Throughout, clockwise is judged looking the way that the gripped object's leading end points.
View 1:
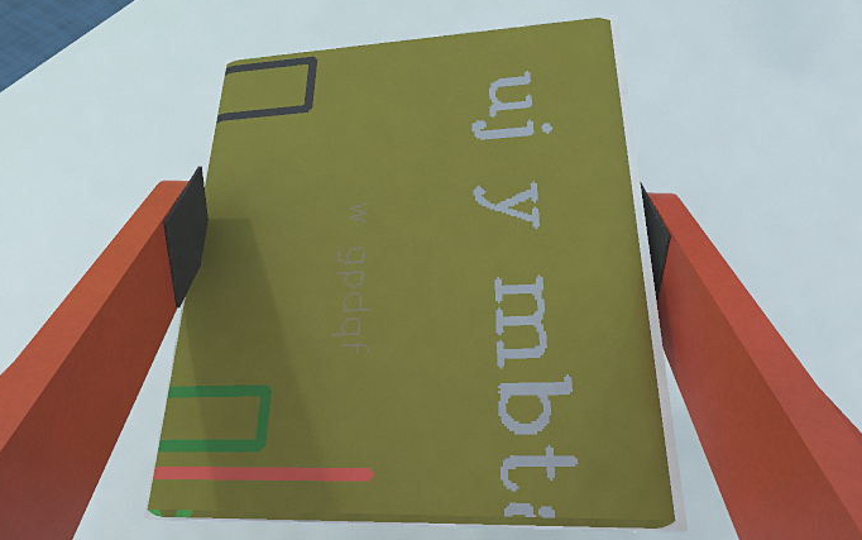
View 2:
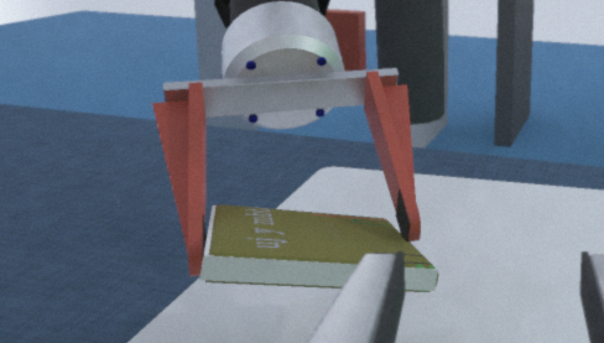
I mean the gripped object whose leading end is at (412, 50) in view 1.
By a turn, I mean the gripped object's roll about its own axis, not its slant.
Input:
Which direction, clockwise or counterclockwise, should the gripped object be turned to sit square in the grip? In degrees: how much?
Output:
13° clockwise
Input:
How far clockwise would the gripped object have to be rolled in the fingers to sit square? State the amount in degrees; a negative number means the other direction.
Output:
13
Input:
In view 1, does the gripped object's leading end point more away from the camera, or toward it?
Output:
Away
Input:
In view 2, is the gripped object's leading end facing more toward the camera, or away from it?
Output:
Toward
